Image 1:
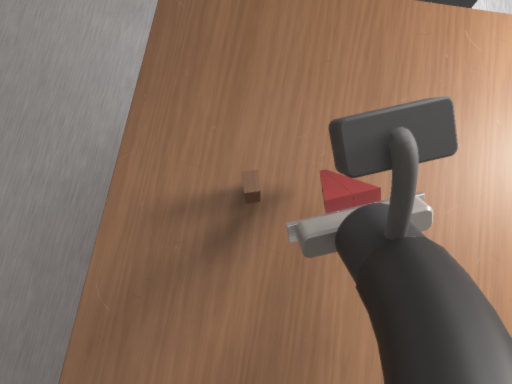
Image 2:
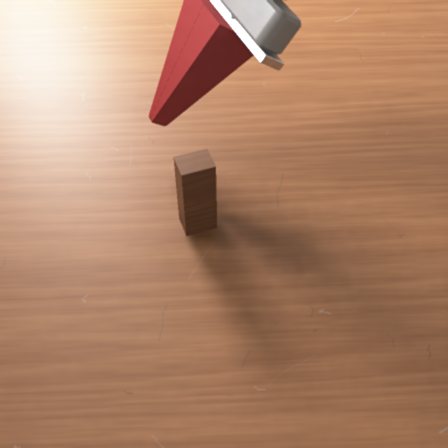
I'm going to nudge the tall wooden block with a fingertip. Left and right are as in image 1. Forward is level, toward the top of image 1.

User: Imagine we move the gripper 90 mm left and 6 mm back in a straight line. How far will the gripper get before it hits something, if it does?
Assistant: About 63 mm
